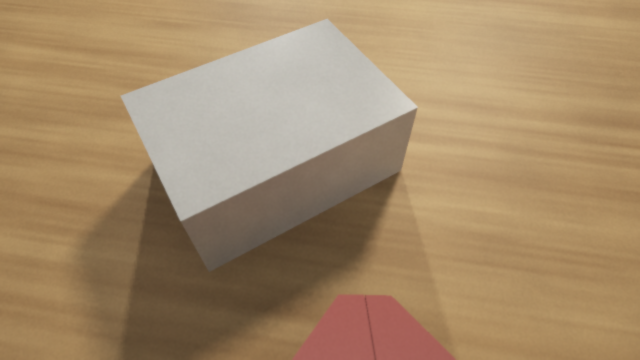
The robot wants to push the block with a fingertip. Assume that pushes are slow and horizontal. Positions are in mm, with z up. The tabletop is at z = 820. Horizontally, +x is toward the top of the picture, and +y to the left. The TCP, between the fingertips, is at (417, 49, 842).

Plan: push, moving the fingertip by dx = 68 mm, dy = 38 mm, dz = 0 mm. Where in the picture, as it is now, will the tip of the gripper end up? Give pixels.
(241, 106)

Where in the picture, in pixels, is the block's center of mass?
(272, 136)

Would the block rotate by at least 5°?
Yes.

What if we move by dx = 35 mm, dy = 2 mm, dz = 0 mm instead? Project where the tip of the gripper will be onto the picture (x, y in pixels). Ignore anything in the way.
(351, 184)
